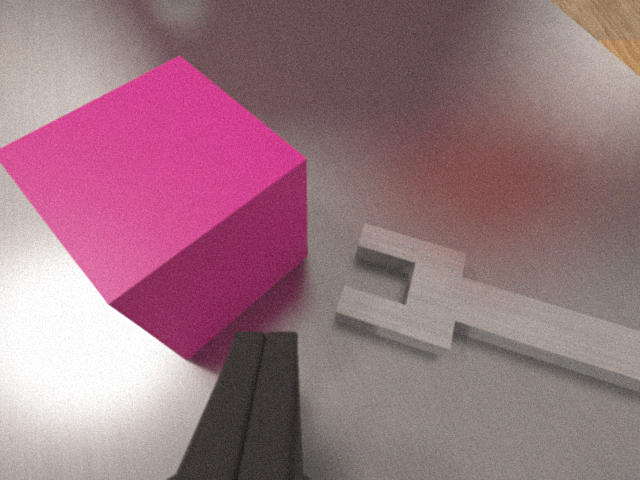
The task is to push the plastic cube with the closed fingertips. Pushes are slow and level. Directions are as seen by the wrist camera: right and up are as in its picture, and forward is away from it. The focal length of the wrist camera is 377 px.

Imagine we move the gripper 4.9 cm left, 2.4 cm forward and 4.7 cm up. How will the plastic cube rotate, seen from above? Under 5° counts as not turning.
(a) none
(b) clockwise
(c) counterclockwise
b
